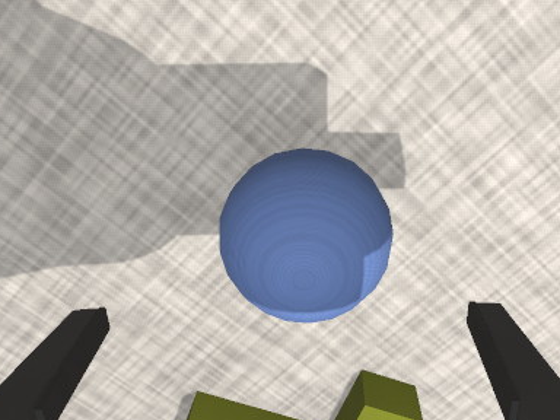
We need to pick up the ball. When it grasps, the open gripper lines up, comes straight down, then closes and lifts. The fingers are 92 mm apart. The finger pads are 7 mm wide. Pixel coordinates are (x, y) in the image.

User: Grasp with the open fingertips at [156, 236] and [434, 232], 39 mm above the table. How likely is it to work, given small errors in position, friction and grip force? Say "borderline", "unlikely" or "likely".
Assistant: borderline
